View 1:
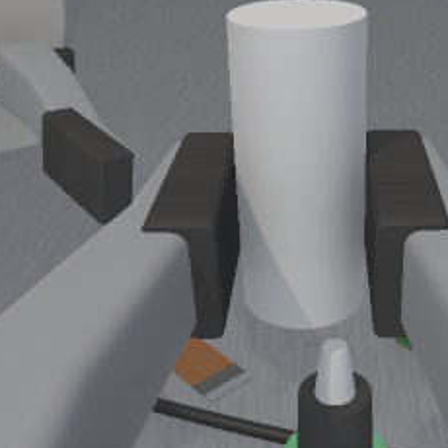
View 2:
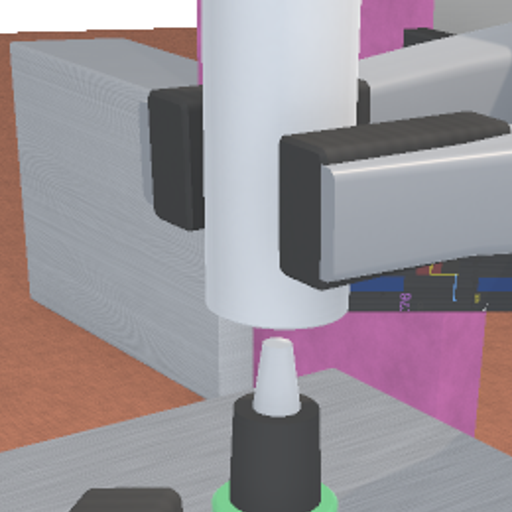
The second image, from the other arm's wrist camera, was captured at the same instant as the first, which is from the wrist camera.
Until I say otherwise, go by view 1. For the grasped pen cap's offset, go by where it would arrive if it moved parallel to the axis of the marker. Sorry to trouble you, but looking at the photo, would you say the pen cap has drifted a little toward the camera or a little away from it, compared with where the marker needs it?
away

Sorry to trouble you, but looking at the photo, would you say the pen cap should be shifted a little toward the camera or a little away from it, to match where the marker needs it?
toward

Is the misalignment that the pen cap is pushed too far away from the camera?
Yes

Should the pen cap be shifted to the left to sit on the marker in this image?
No

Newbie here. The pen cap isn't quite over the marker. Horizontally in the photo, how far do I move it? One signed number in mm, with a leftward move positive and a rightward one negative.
-4.2 mm

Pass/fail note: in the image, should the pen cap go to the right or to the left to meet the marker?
To the right
